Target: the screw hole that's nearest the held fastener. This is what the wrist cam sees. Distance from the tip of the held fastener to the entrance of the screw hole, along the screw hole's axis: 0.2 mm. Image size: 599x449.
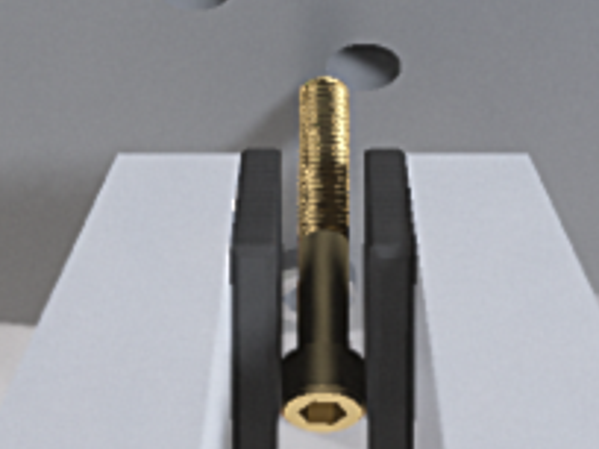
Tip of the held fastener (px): [324, 90]
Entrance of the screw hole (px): [364, 67]
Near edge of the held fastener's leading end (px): [323, 75]
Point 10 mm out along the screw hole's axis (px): [366, 206]
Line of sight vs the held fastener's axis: 51°
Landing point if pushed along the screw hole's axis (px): [324, 88]
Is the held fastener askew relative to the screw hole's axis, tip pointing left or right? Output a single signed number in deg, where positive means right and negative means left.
0
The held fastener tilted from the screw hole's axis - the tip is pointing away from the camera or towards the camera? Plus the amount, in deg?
0°
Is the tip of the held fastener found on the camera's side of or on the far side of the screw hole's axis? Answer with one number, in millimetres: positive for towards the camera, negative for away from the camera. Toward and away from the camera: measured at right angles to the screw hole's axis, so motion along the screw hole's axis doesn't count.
-2.0
